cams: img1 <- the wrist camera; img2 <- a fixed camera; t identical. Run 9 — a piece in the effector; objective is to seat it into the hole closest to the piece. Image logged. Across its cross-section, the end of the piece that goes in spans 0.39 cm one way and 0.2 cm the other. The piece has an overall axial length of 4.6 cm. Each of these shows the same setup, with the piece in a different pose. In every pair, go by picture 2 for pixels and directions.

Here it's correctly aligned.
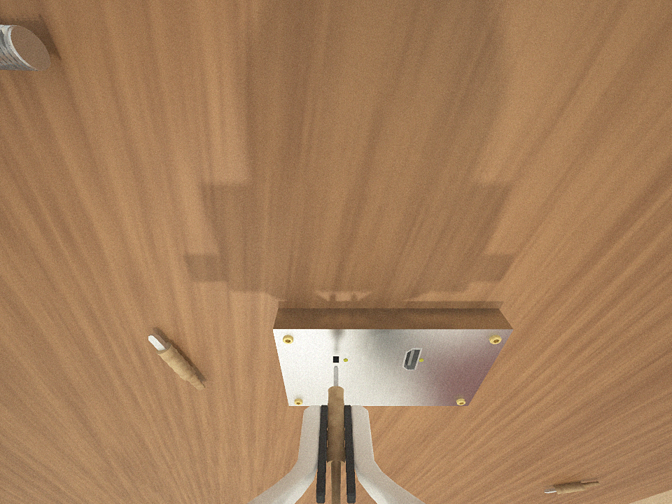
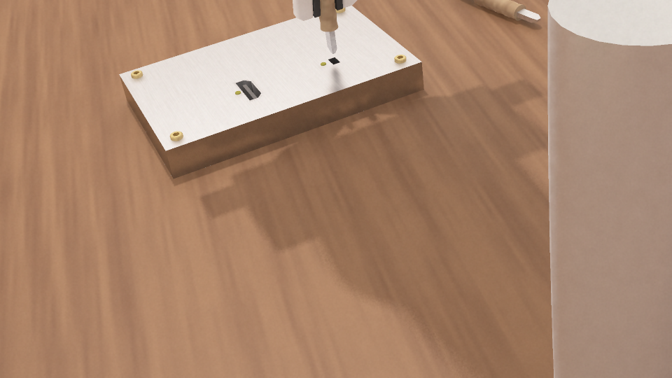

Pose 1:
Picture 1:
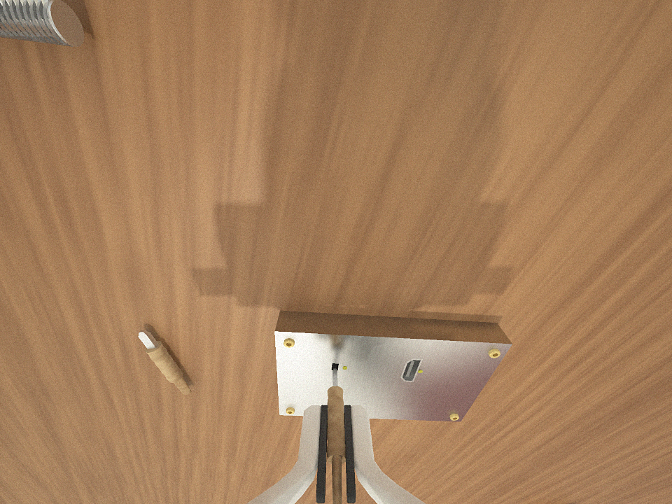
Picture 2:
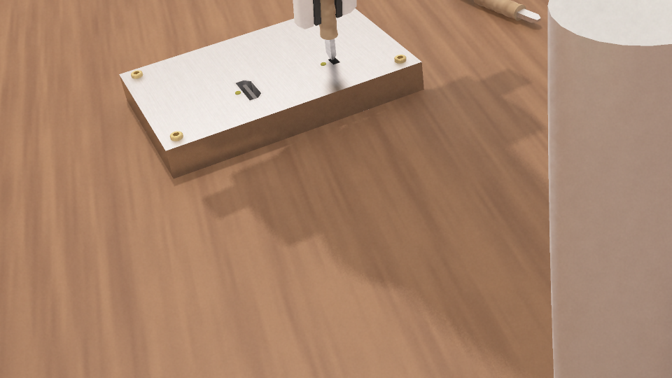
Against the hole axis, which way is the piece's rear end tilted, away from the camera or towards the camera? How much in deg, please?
5° towards
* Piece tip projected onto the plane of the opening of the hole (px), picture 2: (331, 59)

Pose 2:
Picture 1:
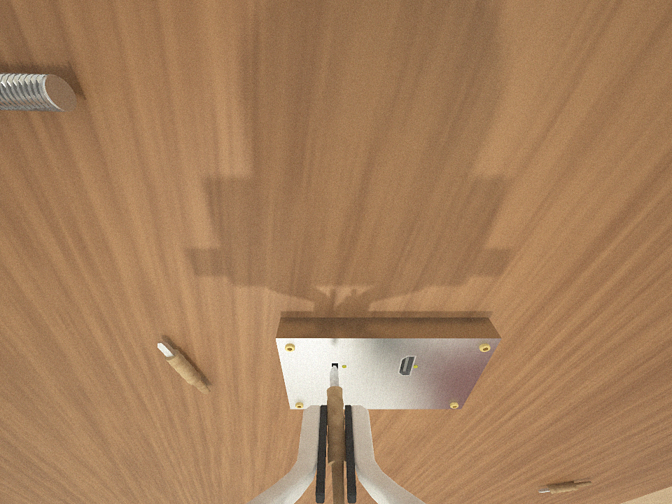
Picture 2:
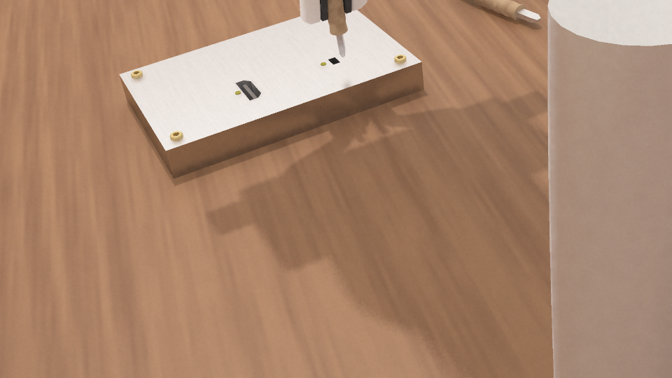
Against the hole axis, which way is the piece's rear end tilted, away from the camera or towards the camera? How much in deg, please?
1° towards
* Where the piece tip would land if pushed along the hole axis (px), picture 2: (345, 69)

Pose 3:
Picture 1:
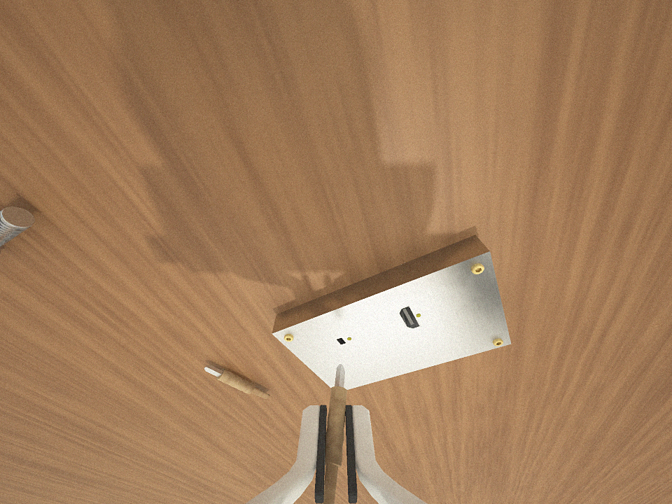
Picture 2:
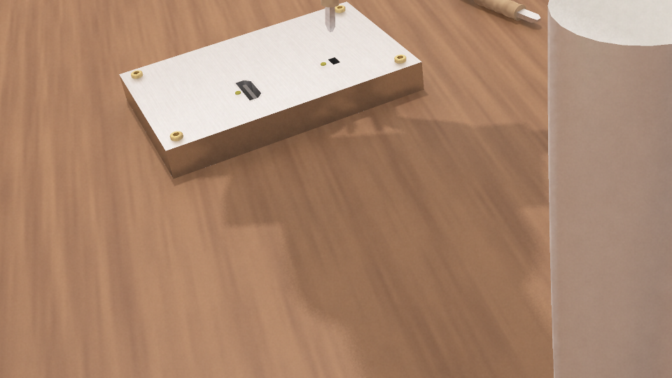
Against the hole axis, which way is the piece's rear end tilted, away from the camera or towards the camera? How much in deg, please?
4° away
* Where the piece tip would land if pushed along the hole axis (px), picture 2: (334, 62)
